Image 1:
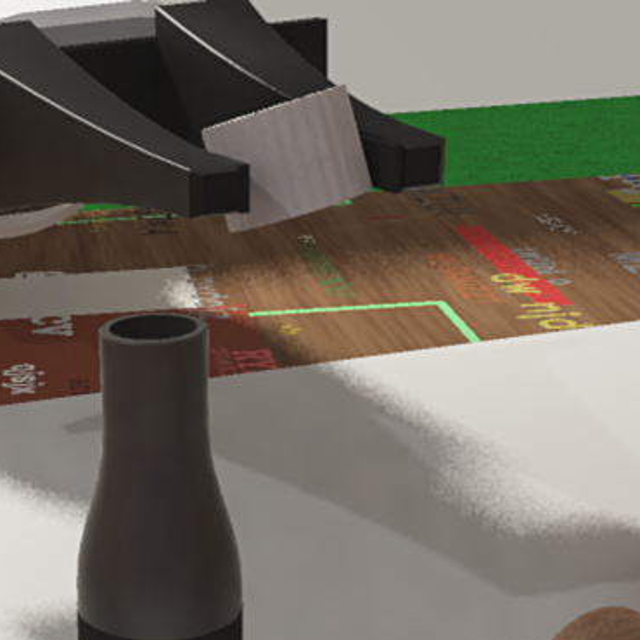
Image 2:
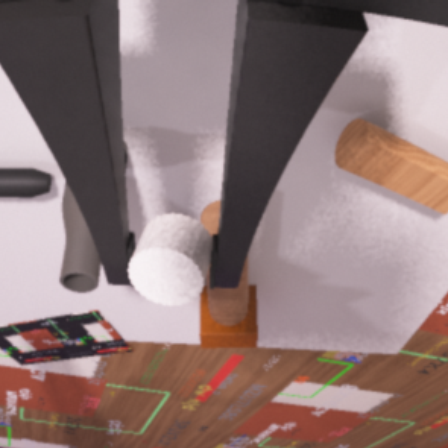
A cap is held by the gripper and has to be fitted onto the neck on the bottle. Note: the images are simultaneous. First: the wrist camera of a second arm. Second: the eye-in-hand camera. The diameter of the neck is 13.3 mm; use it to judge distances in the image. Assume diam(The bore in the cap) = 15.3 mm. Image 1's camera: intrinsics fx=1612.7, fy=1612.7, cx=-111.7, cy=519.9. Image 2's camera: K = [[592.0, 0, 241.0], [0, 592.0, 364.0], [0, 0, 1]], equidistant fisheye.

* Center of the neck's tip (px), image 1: (153,327)
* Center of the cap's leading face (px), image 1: (300,210)
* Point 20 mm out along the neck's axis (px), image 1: (149,163)
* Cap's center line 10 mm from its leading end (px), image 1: (281,141)
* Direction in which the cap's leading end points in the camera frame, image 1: [0.31, 0.94, 0.17]
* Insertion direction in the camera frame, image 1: [0.08, 0.92, 0.39]
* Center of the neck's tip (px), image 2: (78,282)
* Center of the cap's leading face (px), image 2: (178,242)
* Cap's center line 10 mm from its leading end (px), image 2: (169,265)
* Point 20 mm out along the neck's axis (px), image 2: (71,337)
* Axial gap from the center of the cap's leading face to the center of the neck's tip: 5 mm
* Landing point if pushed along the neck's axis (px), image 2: (178,229)
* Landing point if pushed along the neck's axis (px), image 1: (299,243)
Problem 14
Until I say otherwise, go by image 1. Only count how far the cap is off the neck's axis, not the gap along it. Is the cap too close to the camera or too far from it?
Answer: Too far
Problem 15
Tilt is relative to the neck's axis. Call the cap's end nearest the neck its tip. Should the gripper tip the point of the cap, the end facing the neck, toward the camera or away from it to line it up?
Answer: Away from it
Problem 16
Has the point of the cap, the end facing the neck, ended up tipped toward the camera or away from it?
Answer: Toward the camera
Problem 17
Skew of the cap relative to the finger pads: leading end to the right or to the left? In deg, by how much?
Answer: Right, 10°
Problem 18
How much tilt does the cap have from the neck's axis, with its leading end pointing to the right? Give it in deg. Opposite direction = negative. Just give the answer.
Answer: 15
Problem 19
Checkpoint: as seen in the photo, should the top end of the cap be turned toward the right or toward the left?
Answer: right
